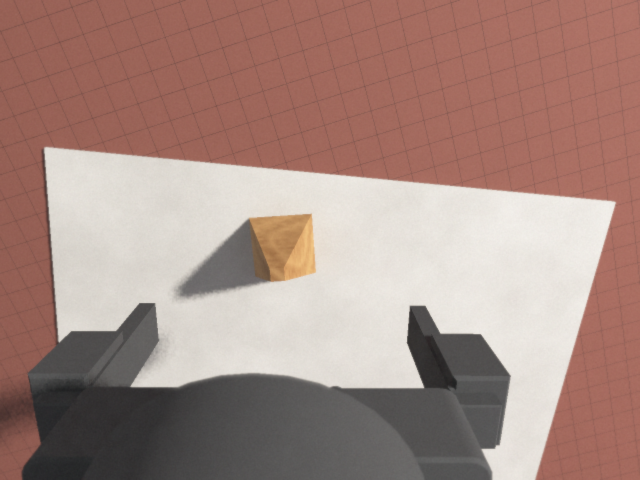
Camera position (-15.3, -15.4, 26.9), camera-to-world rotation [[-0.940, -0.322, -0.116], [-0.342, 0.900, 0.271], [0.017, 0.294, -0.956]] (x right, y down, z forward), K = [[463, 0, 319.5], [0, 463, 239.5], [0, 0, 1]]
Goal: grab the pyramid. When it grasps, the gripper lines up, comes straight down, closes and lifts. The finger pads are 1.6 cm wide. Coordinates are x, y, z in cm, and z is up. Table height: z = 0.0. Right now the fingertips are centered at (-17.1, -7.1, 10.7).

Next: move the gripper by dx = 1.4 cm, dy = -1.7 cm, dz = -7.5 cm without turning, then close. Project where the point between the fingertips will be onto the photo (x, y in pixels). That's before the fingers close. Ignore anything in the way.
(277, 222)

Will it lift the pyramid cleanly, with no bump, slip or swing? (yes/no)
no

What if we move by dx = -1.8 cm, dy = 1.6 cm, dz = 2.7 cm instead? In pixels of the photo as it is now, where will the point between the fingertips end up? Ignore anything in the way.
(312, 413)

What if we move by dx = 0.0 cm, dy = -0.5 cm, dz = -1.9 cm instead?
(289, 292)

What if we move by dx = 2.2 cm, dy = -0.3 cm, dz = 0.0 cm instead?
(232, 297)

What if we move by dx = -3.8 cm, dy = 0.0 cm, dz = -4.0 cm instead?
(362, 307)

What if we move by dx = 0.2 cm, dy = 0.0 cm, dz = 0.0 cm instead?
(279, 321)

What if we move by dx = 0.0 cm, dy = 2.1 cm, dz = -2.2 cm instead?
(271, 340)

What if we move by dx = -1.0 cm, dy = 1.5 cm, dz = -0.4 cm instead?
(294, 356)

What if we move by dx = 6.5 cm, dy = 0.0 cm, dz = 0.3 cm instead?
(114, 272)
